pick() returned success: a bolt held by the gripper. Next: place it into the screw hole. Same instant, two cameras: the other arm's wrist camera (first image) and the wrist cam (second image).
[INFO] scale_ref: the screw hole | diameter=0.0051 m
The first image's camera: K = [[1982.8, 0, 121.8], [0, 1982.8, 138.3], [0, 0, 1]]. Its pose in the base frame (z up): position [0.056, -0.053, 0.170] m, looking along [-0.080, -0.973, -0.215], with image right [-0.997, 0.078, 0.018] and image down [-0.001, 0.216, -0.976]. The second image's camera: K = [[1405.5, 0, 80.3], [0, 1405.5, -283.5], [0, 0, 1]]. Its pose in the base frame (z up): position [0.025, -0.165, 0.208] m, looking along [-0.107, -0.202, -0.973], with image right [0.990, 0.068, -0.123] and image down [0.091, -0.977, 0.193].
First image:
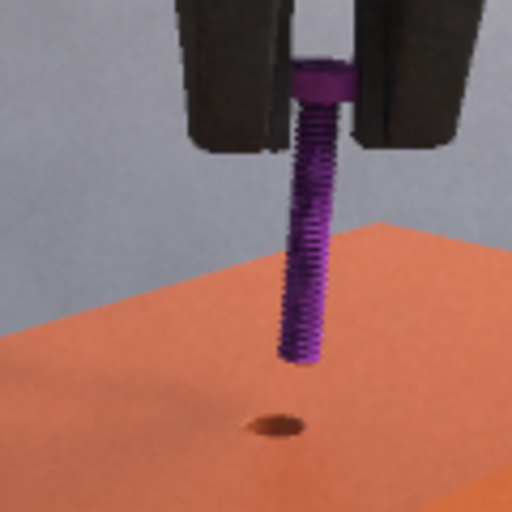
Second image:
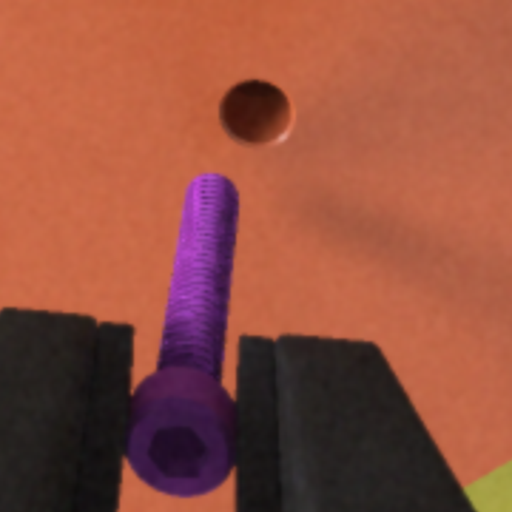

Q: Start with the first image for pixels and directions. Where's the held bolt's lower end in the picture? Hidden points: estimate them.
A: (299, 358)
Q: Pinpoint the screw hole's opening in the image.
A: (274, 425)
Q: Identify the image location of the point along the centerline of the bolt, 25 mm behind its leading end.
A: (320, 80)
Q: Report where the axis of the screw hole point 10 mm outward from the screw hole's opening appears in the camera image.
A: (278, 314)
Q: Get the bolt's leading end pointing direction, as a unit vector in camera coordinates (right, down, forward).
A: [-0.06, 0.98, 0.21]
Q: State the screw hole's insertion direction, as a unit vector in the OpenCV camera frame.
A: [-0.02, 0.98, 0.22]
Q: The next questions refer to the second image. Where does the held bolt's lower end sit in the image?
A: (212, 196)
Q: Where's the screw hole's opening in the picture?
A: (257, 113)
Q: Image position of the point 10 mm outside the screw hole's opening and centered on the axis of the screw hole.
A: (256, 182)
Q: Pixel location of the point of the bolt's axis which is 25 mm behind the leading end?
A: (181, 432)
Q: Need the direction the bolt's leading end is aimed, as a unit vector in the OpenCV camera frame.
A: [0.16, -0.19, 0.97]
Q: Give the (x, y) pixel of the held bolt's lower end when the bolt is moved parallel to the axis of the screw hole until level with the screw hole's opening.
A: (214, 165)
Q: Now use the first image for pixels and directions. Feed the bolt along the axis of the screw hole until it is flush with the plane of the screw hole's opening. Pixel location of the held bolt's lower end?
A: (297, 406)
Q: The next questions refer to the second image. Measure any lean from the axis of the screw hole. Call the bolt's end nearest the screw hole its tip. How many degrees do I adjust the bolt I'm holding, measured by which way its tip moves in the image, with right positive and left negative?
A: -2°
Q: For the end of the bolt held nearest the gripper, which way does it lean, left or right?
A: left
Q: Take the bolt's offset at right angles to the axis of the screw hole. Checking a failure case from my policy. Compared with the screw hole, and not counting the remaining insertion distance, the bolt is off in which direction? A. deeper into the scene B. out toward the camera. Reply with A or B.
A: A
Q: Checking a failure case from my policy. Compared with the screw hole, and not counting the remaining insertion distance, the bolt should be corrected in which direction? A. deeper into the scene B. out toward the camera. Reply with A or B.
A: B
